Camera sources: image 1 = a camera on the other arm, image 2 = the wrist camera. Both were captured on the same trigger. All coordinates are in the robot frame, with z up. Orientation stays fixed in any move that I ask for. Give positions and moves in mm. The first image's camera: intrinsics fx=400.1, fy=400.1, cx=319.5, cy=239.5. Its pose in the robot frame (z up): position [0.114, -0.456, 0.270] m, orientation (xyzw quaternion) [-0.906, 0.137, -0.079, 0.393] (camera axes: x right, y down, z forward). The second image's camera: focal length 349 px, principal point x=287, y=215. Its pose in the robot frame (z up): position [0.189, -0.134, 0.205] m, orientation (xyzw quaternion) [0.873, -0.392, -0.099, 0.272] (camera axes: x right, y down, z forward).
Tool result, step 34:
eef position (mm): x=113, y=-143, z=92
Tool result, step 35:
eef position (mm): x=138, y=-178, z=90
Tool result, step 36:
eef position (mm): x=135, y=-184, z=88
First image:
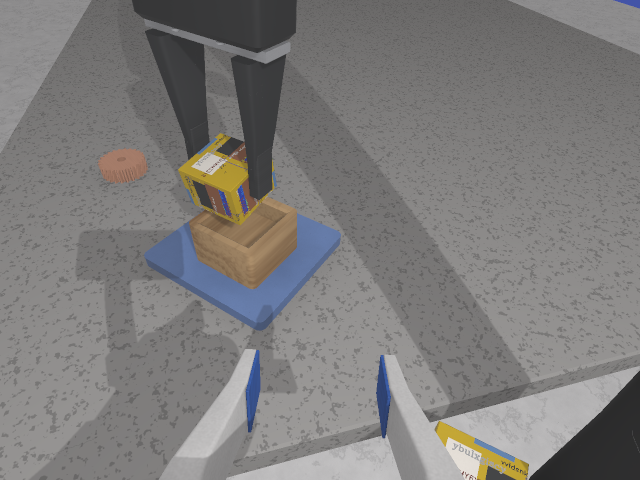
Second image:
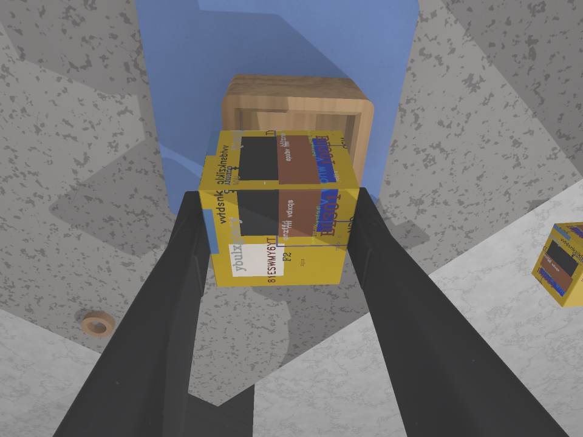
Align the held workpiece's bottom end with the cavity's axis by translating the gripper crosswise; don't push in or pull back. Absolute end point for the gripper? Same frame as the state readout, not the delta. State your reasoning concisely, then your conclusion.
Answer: Now at x=135, y=-184, z=88
Move by x=4, y=-8, z=0
x: 135 + 4 = 139
y: -184 - 8 = -192
z: 88 + 0 = 88
Final answer: x=139, y=-192, z=88
